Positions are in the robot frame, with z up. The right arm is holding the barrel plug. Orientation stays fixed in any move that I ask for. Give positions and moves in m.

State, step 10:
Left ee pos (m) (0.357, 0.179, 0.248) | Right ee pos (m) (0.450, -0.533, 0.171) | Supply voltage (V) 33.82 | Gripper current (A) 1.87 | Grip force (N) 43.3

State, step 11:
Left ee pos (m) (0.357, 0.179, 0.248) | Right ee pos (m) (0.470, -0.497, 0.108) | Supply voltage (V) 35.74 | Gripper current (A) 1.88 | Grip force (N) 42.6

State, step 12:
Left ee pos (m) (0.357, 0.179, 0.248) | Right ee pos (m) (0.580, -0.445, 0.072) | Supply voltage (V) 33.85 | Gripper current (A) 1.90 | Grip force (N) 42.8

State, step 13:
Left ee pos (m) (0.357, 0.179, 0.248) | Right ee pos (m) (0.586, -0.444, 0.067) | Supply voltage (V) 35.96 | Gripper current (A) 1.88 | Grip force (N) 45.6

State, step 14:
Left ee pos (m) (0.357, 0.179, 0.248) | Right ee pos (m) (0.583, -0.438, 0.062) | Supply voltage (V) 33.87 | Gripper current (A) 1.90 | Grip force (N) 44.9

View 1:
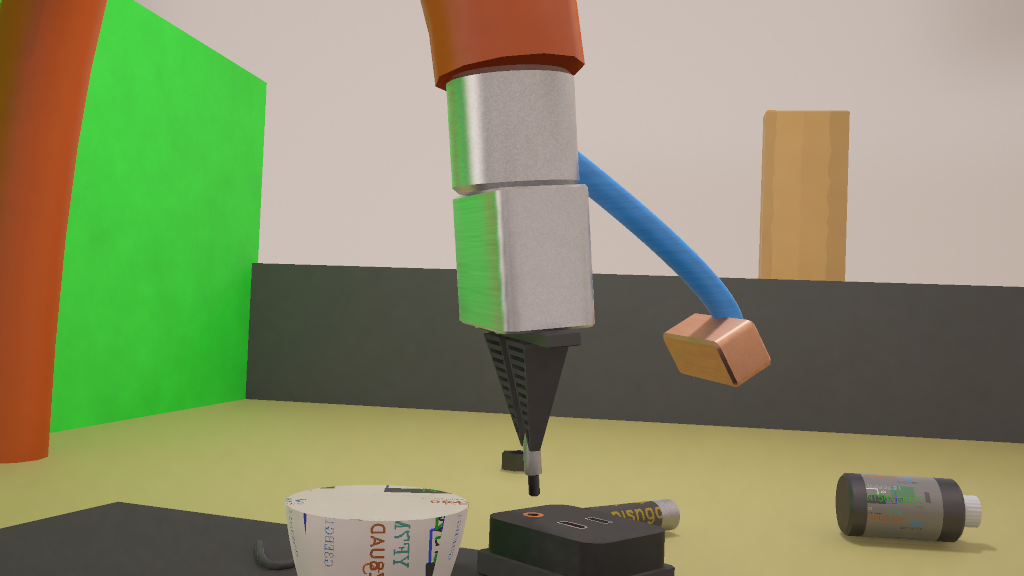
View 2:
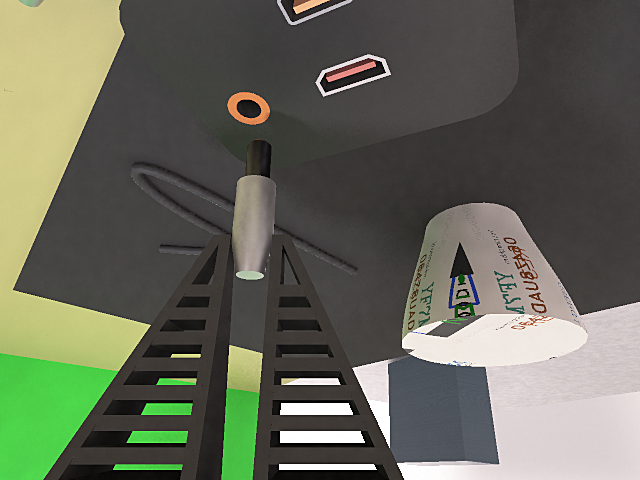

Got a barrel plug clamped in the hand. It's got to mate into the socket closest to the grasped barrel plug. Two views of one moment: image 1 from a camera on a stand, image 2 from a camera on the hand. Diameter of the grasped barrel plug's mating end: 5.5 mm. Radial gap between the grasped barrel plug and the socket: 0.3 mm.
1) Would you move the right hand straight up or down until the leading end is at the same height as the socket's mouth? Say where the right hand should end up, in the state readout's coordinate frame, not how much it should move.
(0.583, -0.438, 0.052)

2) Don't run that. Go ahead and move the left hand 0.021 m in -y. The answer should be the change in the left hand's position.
(0.000, -0.021, 0.000)

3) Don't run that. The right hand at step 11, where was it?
(0.470, -0.497, 0.108)
